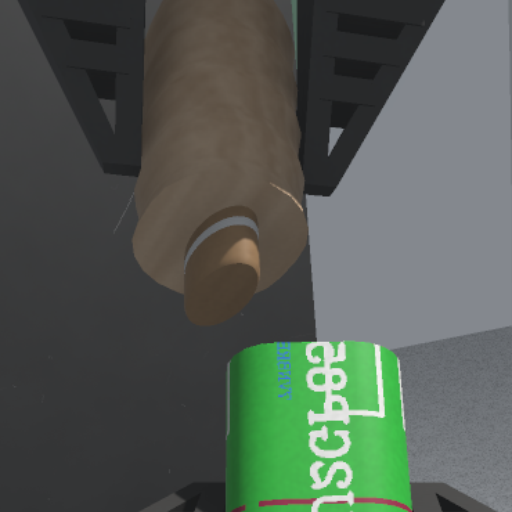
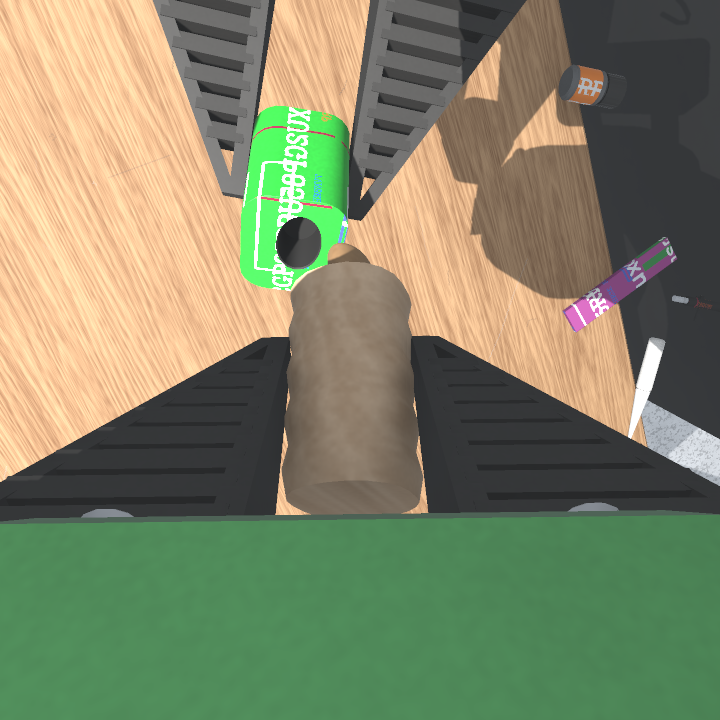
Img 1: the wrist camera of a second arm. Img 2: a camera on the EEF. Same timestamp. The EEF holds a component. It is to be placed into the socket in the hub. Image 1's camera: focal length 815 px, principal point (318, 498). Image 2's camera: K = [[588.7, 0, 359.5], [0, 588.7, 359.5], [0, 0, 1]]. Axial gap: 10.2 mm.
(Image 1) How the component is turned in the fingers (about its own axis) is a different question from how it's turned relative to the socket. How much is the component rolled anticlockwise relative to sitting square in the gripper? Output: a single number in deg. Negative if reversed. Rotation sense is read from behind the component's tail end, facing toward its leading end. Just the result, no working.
22
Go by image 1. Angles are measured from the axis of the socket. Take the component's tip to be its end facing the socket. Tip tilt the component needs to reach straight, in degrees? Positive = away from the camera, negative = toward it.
+2°
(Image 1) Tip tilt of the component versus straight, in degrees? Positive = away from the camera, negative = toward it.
-2°
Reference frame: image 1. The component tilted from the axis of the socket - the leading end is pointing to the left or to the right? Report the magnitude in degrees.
right, 1°
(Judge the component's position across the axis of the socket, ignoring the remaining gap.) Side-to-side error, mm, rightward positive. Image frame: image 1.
-10.2 mm
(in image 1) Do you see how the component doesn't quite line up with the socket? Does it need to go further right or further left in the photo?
It needs to go further right.
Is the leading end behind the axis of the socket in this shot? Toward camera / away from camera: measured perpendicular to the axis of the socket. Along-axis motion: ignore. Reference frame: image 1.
no
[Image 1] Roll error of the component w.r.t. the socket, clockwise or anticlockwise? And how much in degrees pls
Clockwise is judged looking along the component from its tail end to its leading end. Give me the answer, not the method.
anticlockwise, 32°
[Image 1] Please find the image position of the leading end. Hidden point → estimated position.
(221, 296)
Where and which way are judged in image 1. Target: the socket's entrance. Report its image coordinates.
(302, 395)
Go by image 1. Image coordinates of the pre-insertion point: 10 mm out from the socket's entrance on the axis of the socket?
(300, 330)
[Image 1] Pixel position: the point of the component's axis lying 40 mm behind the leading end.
(217, 74)
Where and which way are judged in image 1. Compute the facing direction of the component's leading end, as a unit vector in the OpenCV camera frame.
[0.06, 0.91, -0.40]
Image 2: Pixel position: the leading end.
(351, 264)
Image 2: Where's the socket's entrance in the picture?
(298, 244)
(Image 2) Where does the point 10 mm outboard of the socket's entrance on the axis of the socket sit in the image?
(295, 282)
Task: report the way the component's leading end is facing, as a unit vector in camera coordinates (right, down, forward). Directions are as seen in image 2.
[-0.02, -0.88, 0.48]
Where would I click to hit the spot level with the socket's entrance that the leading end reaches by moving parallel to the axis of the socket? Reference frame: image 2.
(351, 225)
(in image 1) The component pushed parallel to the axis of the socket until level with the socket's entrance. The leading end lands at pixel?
(220, 365)
